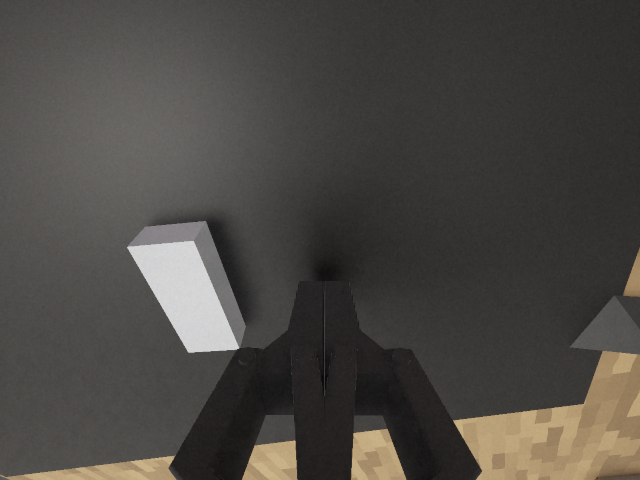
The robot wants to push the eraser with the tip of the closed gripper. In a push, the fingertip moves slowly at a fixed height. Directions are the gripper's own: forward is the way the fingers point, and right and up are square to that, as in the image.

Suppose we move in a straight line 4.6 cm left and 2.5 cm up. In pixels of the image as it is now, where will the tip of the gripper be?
(182, 248)

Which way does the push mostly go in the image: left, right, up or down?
left

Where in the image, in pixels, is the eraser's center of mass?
(196, 293)

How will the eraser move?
It slides, and turns counterclockwise by about 30° (seen from above).
